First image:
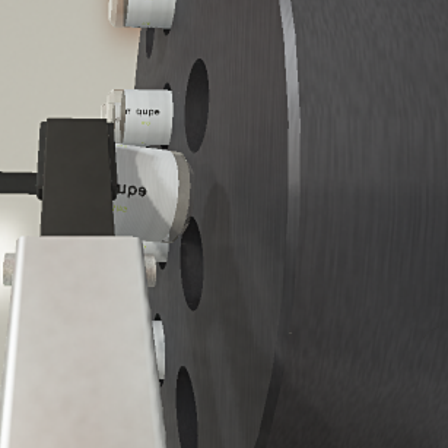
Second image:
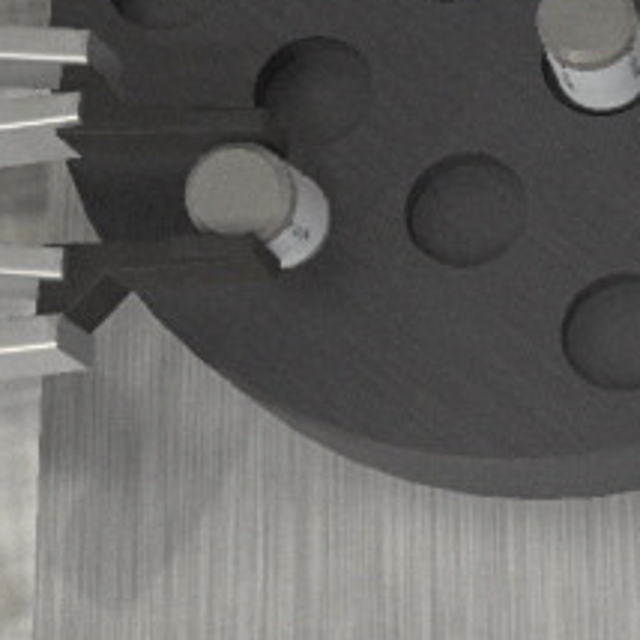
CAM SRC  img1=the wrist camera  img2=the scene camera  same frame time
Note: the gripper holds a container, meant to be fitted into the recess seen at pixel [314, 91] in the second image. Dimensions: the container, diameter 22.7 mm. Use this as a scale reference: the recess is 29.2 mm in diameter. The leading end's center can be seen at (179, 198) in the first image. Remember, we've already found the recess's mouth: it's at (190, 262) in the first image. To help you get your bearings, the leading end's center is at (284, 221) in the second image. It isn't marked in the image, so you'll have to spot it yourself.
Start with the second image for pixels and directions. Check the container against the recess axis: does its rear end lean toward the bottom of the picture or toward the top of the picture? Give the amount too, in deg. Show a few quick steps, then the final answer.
Leading end at (284, 221)
30 mm back along its center line: (238, 193)
If it were straight, that would be at (239, 171)
The difference has a component of 21.7 px toward the bottom of the picture
At about 4.36 px/mm, that's 21.7 / 4.36 = 5.0 mm
Its rear end leans asin(5.0 / 30) = 10° that way, so its leading end points toward the top of the picture
Final answer: down, 10°

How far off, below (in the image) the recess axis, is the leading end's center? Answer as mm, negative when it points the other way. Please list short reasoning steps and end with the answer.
Leading end at (284, 221), recess at (314, 91)
Gap along the axis ≈ 10.8 mm
Pushed straight in, it lands at (299, 237)
Its miss has a component of 147.0 px toward the bottom of the picture
Scale that way ≈ 3.91 px/mm
Offset = 147.0 / 3.91 = 37.6 mm
Final answer: +37.6
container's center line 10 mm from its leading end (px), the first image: (141, 193)
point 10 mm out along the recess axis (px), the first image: (159, 261)
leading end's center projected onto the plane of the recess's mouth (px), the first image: (223, 199)

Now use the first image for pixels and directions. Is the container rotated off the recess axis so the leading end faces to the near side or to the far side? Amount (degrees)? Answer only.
far side, 8°
